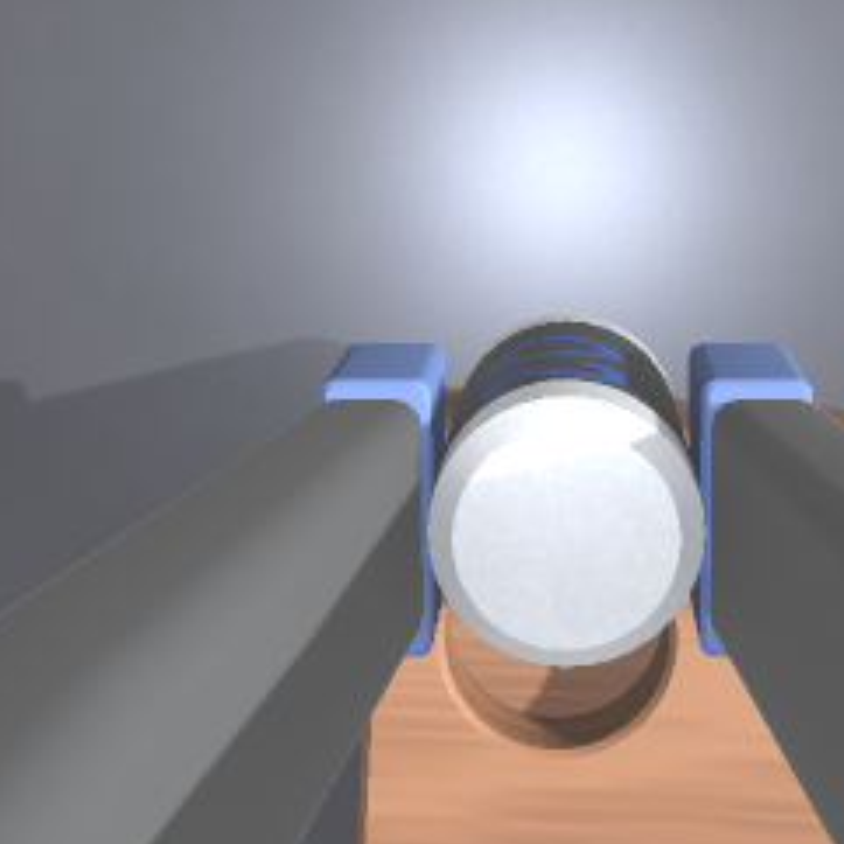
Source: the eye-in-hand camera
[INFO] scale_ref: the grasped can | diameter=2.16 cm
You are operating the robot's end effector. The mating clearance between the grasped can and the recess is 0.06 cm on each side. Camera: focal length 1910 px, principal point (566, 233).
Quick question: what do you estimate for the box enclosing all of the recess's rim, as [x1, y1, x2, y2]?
[444, 529, 669, 751]
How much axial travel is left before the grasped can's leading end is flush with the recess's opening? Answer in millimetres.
1.6 mm
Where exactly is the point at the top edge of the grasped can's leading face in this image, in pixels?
(566, 330)
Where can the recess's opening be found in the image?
(557, 641)
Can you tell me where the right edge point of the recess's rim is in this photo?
(669, 640)
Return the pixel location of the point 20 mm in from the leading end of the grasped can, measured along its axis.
(566, 467)
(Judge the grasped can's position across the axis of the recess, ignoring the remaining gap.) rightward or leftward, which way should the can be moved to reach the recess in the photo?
leftward
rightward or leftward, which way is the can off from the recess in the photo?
rightward
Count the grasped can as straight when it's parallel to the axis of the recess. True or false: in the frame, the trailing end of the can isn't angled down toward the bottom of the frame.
False
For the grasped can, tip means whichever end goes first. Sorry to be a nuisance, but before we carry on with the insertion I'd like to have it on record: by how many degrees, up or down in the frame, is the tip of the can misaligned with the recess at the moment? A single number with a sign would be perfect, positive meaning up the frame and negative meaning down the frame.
+3°
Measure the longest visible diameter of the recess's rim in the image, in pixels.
226
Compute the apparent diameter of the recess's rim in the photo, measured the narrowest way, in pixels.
221
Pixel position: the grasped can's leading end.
(566, 418)
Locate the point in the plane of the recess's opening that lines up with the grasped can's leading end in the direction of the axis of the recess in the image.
(566, 415)
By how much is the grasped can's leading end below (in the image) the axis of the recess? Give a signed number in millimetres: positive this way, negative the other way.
-22.9
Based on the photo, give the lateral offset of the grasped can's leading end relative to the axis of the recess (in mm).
22.9
